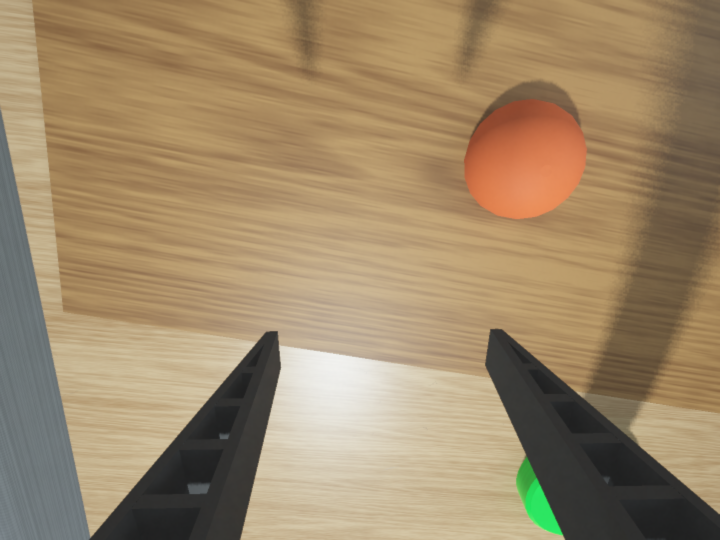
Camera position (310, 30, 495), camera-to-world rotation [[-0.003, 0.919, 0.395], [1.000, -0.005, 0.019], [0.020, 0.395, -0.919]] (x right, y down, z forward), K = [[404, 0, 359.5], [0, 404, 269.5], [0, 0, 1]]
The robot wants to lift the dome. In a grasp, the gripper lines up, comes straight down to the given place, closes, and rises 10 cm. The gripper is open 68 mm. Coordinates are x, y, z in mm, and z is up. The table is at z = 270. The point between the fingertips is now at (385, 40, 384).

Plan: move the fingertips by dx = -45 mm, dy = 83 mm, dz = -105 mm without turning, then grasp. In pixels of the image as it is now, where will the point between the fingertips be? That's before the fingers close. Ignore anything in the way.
(529, 161)

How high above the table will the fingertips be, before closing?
9 mm

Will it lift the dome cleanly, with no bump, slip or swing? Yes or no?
Yes

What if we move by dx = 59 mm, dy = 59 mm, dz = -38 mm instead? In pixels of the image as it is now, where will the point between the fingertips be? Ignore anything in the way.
(499, 406)

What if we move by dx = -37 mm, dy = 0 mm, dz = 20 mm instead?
(394, 267)
